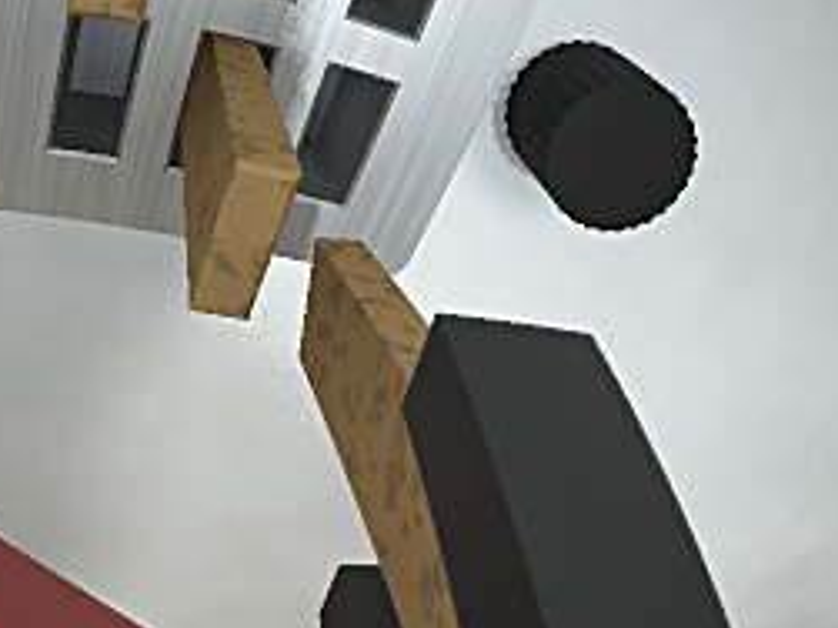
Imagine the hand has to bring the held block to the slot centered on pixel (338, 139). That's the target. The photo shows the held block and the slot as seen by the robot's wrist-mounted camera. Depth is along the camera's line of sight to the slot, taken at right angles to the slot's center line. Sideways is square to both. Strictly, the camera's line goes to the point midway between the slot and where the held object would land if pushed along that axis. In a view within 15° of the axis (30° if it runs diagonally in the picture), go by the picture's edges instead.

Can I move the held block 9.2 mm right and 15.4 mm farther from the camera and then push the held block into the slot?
No. That move goes the wrong way. Tilt the held block's tail end 8° left and 11° farther from the camera, pivoting on its tip. Twist it 10° clockwise, as seen from its tail end. Move the held block 9.2 mm right and 15.4 mm closer to the camera. Then guide it straight in.
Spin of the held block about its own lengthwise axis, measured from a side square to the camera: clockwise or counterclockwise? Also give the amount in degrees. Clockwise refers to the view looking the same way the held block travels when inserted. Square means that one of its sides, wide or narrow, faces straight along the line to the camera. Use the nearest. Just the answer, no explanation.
Clockwise, 36°
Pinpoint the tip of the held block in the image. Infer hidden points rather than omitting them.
[328, 298]
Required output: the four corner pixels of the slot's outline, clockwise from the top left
[331, 66], [395, 85], [343, 207], [284, 192]
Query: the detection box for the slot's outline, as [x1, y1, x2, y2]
[284, 66, 395, 207]
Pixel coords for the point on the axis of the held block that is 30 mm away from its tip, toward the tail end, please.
[388, 406]
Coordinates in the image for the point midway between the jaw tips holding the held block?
[431, 490]
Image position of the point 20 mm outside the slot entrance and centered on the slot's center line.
[366, 203]
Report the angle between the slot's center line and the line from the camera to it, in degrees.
26°
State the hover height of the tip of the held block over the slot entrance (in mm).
16.8 mm
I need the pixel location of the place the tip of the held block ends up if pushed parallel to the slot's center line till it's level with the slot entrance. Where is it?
[310, 237]
